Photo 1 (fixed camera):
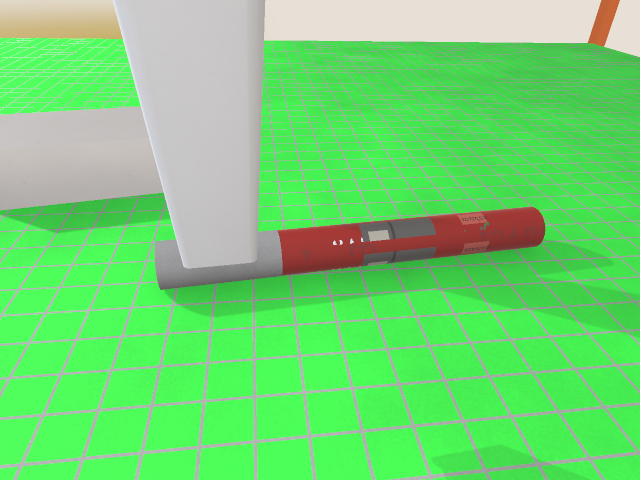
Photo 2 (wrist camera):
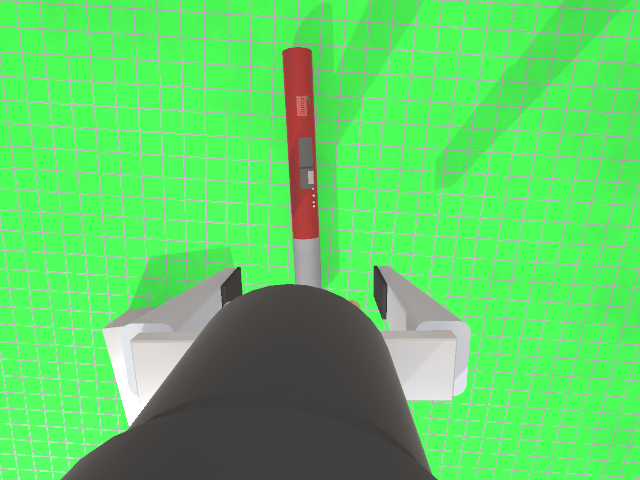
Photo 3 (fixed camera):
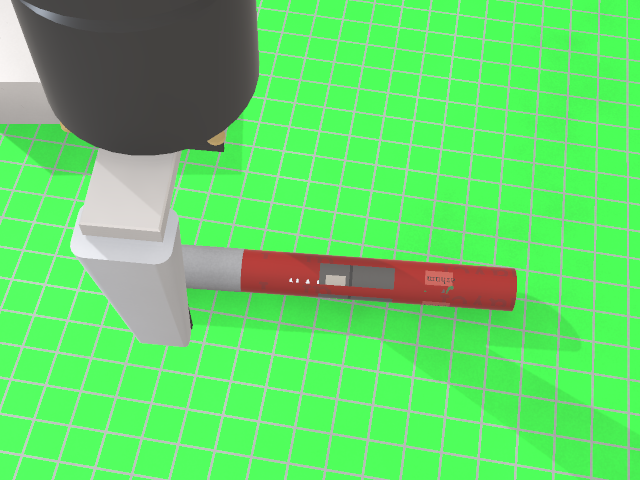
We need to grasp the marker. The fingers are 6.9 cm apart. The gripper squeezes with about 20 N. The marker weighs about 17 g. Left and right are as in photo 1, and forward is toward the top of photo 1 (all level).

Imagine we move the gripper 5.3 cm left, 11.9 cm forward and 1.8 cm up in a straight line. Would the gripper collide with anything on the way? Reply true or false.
false
